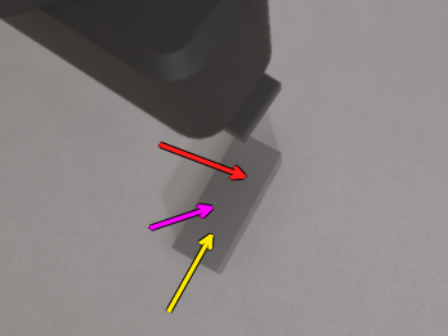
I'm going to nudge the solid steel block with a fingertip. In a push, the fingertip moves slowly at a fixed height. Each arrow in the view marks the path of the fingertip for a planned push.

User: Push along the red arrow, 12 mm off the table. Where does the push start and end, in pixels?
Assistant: From (161, 145) to (243, 176)

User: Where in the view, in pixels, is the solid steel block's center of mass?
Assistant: (229, 203)

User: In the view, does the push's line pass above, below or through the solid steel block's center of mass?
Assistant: Above it

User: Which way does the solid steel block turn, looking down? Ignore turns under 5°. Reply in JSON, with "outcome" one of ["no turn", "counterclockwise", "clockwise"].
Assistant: {"outcome": "clockwise"}
